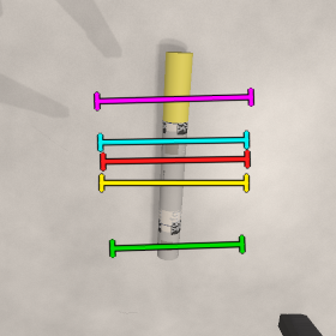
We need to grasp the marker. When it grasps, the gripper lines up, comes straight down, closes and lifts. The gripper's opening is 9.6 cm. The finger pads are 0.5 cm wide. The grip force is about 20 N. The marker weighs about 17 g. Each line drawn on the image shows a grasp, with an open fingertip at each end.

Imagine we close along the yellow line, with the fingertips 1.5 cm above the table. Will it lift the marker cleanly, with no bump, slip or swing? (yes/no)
no
